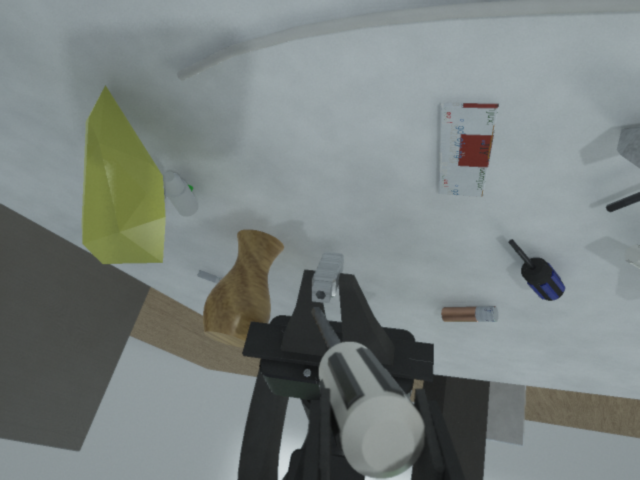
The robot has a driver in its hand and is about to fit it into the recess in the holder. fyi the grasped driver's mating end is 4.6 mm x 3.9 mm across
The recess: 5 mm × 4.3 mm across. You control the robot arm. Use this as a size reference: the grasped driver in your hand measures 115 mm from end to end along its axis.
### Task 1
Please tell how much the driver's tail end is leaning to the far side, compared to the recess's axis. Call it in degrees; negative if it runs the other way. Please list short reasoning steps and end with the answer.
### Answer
Tip at (316, 311)
50 mm back along its center line: (333, 343)
If it were straight, that would be at (287, 390)
The difference has a component of 50.4 px to the near side
At about 2.47 px/mm, that's 50.4 / 2.47 = 20.4 mm
Its tail end leans asin(20.4 / 50) = 24° that way, so its tip points to the far side
Answer: -24
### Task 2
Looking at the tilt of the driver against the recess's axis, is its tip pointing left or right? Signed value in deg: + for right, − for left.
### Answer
-10
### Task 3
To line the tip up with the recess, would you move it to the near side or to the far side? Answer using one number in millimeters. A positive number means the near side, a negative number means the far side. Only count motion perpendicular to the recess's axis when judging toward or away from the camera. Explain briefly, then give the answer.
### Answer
Tip at (316, 311), recess at (320, 295)
Gap along the axis ≈ 11.1 mm
Pushed straight in, it lands at (320, 298)
Its miss has a component of 3.3 px to the far side
Scale that way ≈ 1.92 px/mm
Offset = 3.3 / 1.92 = 1.7 mm
Answer: +1.7
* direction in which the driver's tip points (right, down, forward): [-0.12, -0.04, 0.99]
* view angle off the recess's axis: 31°
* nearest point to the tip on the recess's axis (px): (316, 307)
